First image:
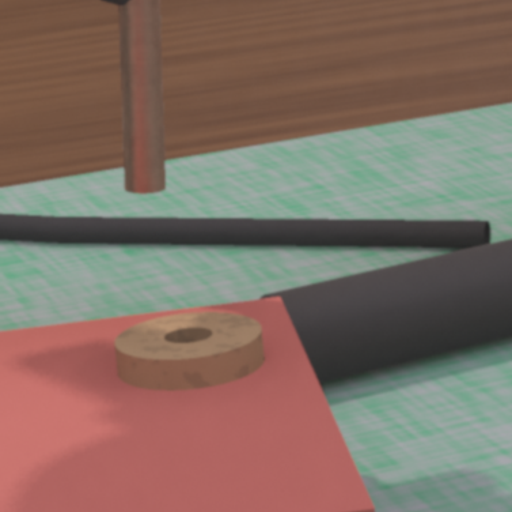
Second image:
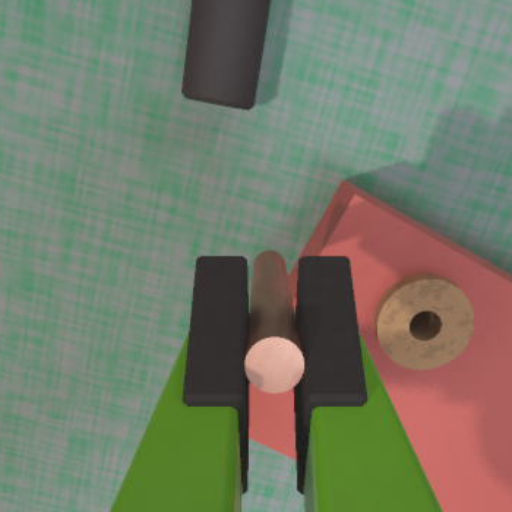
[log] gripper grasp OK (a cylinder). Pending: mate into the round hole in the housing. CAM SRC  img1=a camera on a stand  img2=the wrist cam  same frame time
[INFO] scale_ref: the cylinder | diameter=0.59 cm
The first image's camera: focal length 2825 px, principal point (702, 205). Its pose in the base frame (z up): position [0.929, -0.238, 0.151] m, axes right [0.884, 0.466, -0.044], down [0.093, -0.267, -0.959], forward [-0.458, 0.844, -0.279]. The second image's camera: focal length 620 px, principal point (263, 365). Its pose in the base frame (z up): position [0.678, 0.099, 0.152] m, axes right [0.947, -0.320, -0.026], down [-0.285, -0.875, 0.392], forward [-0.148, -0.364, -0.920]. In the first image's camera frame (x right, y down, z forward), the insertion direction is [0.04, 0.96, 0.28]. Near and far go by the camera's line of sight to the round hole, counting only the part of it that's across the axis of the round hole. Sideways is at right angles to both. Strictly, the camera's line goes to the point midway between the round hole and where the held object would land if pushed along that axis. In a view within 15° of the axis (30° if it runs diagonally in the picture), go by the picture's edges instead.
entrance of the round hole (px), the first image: (188, 335)
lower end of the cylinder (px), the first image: (145, 188)
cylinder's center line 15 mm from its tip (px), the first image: (142, 88)
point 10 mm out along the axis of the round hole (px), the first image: (181, 264)
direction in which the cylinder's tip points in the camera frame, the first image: [-0.02, 0.97, 0.26]
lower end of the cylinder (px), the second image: (269, 266)
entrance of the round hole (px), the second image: (425, 325)
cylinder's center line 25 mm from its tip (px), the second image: (271, 299)
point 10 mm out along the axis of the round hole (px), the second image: (436, 343)
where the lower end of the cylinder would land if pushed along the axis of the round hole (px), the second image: (270, 252)
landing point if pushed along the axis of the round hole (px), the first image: (153, 264)
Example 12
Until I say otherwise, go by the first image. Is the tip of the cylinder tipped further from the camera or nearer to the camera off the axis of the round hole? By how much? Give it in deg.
nearer, 1°
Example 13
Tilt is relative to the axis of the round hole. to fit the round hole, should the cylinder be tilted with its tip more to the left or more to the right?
right
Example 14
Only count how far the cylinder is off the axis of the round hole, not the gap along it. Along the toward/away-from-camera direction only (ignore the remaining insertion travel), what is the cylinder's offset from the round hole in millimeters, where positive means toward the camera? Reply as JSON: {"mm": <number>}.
{"mm": -35.1}
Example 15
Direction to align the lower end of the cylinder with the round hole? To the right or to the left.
right
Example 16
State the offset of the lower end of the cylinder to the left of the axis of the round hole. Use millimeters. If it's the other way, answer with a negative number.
3.9
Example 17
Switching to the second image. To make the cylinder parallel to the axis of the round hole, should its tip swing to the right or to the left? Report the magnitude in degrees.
right, 3°
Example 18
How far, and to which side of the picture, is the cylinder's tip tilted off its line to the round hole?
3° to the left
